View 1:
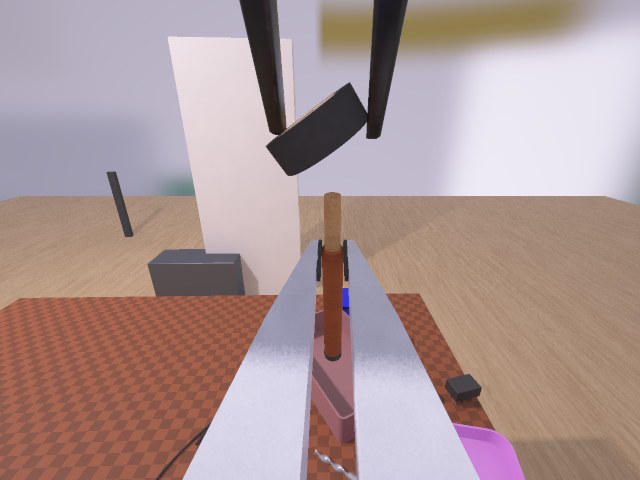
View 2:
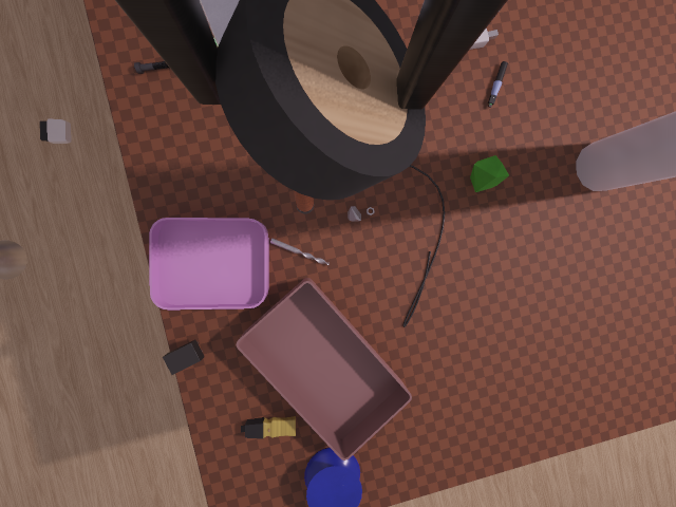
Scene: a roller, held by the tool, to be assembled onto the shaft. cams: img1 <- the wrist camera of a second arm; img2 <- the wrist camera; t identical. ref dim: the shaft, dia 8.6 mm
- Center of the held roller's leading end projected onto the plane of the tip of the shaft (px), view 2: (311, 144)
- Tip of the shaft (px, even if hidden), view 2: (292, 94)
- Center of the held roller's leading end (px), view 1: (327, 146)
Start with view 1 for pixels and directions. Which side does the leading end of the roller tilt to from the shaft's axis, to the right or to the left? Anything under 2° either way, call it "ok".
Right
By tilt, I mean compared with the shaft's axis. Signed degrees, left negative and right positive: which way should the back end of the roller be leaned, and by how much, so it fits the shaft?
+34°
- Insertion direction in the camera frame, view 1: [0.00, 0.83, 0.56]
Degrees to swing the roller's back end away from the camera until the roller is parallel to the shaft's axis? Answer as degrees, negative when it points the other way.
-5
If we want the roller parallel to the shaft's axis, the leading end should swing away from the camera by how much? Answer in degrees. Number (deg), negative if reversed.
5
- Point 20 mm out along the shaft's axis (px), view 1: (332, 154)
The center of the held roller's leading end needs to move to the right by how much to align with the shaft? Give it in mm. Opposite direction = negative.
2.5
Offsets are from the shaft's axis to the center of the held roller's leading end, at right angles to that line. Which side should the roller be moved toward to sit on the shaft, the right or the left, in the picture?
right
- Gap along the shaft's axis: 18.6 mm
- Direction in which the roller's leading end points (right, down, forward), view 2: [-0.61, 0.17, 0.77]
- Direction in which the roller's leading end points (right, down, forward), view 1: [0.56, 0.72, 0.41]
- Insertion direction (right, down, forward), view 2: [-0.07, 0.15, 0.99]
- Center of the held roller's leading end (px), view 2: (310, 109)
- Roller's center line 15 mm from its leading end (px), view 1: (309, 120)
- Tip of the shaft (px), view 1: (332, 195)
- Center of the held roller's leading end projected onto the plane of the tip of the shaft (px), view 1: (327, 181)
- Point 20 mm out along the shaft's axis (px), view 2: (287, 45)
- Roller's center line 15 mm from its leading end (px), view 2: (346, 75)
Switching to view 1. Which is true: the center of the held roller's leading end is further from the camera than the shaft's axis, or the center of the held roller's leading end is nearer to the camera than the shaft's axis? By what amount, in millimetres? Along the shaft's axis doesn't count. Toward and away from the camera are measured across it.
Further, 18.4 mm
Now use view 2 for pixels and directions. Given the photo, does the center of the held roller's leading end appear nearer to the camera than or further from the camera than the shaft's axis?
Nearer
